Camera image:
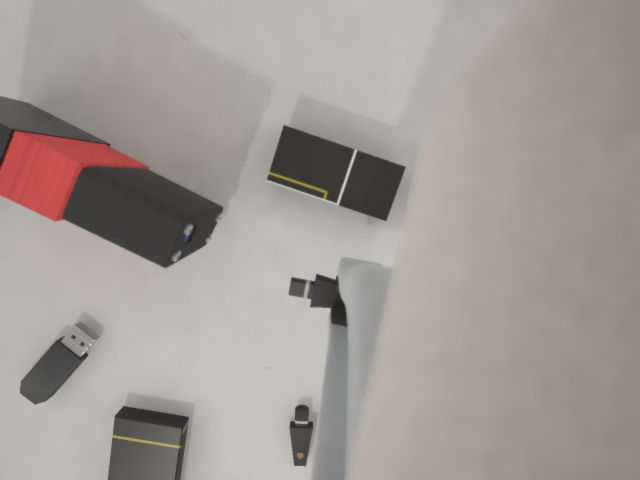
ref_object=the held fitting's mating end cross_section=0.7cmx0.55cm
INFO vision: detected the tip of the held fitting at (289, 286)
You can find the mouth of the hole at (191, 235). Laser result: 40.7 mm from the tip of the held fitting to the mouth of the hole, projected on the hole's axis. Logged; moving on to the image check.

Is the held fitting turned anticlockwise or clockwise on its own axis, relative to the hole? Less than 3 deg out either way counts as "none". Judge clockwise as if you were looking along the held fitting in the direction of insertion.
anticlockwise

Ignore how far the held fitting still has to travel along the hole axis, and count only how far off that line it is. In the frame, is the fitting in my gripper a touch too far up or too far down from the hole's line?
down

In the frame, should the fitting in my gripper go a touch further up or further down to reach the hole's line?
up

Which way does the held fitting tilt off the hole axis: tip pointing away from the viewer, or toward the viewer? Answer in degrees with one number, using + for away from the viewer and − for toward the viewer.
5

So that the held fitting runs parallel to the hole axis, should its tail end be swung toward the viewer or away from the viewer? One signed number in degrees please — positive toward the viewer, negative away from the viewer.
-5

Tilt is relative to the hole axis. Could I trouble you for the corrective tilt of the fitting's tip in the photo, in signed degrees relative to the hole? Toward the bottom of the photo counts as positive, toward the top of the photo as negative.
-16°

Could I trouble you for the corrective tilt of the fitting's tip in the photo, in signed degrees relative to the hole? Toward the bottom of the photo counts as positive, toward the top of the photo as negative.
-16°

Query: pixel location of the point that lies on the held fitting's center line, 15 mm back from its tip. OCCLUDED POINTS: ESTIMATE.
(328, 293)

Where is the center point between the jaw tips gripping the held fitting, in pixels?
(354, 294)

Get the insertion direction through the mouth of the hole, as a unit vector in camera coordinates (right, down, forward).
[-0.89, -0.45, -0.07]

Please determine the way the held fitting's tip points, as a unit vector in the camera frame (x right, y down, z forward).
[-0.98, -0.18, -0.03]

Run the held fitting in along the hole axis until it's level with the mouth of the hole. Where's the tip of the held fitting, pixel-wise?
(191, 237)

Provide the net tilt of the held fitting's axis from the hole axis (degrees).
16 deg
